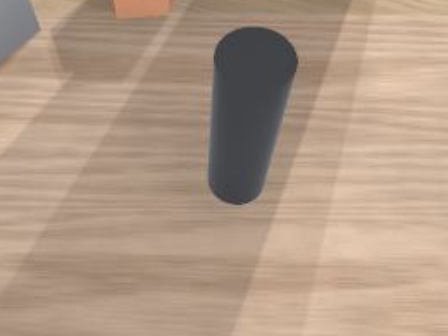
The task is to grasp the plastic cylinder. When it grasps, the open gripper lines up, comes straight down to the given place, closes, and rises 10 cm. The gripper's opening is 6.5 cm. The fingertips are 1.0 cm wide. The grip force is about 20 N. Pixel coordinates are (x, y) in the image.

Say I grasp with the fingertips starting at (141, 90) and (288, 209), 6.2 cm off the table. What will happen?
The fingers miss it, and close on air.
